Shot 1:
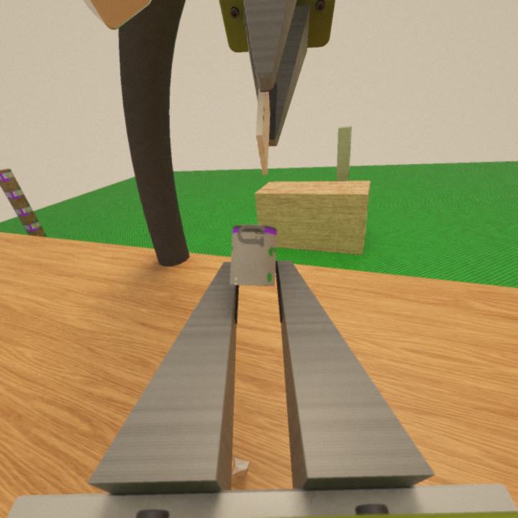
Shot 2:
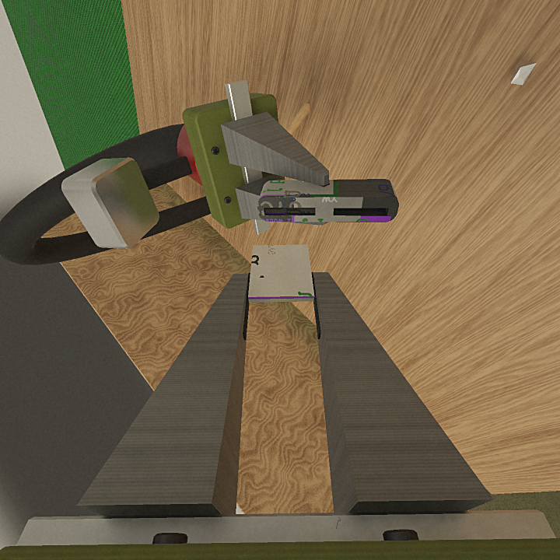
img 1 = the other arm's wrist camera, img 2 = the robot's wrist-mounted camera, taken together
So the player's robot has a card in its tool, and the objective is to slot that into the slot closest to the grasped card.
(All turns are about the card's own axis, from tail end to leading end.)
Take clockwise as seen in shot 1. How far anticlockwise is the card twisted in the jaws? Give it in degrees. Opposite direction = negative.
0
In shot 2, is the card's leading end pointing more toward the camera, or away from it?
Away
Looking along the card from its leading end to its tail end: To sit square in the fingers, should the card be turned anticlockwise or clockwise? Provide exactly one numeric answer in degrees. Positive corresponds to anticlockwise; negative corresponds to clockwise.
0
